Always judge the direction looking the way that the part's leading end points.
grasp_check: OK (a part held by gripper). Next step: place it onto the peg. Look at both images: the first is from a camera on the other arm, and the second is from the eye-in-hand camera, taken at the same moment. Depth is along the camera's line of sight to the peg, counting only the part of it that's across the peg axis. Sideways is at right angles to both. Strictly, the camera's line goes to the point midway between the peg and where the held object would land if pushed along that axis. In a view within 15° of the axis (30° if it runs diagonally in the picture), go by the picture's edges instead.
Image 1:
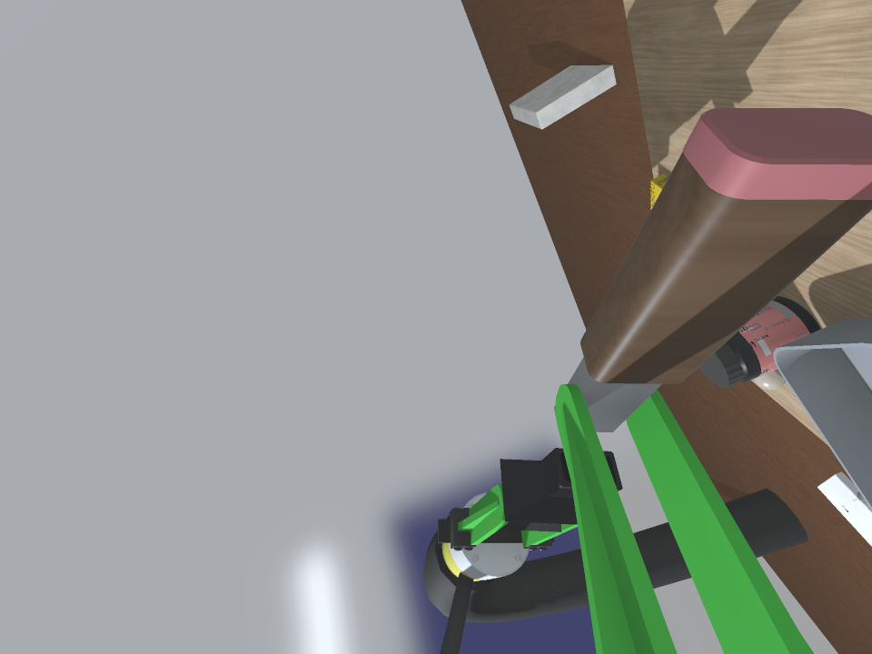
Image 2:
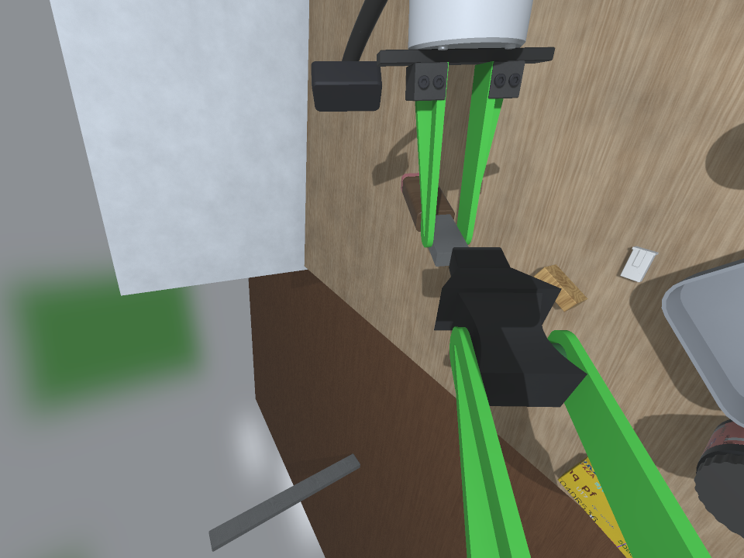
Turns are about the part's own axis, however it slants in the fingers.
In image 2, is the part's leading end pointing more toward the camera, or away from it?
Away
